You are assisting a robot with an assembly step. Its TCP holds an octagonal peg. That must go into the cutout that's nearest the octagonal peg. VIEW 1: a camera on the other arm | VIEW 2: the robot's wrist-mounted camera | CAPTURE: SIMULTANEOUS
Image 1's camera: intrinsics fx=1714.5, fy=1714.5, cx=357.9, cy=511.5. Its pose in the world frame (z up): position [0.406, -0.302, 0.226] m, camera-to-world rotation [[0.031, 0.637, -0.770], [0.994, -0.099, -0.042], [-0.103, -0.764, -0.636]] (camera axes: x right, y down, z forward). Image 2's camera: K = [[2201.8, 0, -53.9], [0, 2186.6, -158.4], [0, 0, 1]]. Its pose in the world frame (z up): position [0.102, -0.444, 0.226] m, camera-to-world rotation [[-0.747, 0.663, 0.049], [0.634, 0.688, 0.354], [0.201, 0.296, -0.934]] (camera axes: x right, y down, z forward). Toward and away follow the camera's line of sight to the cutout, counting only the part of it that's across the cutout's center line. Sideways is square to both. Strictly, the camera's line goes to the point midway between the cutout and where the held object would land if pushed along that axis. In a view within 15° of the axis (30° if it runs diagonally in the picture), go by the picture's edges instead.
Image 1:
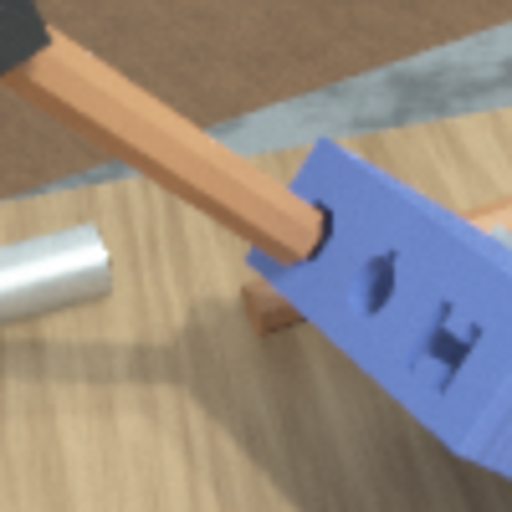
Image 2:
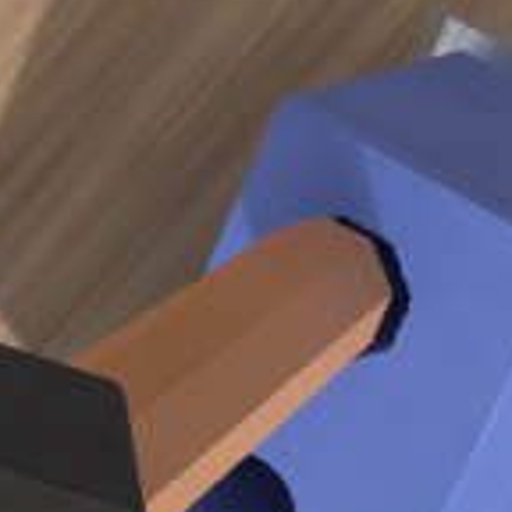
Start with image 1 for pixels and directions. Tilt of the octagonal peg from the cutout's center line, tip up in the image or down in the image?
down
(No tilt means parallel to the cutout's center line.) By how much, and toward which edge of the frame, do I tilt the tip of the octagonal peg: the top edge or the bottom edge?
5° toward the top edge
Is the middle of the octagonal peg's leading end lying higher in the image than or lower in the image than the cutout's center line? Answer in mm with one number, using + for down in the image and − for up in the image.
1.2
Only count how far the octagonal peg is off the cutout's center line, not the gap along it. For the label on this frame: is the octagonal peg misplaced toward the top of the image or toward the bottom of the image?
Bottom
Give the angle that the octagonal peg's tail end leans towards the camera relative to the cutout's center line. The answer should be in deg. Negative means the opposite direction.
1
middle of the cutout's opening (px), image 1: (308, 233)
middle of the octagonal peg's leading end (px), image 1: (297, 235)
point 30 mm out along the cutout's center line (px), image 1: (193, 172)
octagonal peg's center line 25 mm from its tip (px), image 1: (207, 175)
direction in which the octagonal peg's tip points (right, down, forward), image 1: [0.63, 0.32, 0.70]
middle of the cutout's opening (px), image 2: (340, 289)
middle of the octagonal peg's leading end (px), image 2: (321, 285)
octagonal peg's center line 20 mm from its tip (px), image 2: (252, 338)
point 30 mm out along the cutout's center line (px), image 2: (210, 354)
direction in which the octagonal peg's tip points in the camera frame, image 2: [0.44, -0.04, 0.90]
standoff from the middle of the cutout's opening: 2.1 mm
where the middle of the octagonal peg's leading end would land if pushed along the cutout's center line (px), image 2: (329, 282)
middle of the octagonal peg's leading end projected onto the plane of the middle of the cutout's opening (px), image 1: (304, 239)
